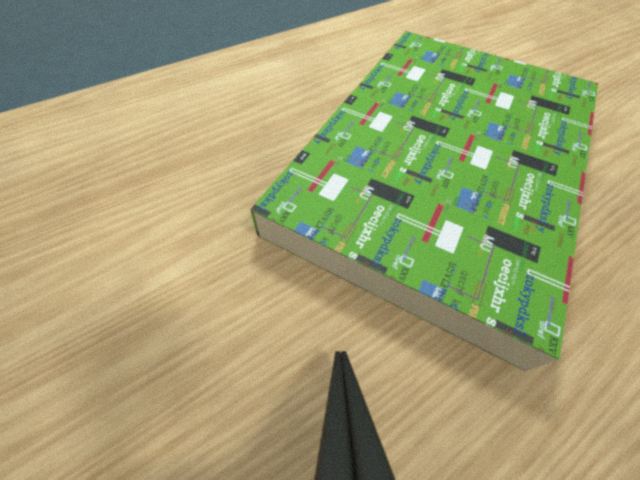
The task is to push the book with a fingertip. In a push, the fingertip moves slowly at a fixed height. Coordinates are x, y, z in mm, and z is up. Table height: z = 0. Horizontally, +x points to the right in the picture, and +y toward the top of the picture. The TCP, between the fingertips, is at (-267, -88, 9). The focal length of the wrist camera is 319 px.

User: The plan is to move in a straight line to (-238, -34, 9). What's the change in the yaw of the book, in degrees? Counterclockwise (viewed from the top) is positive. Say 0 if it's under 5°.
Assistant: 0

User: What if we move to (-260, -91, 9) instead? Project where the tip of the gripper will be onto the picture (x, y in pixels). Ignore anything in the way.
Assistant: (358, 374)
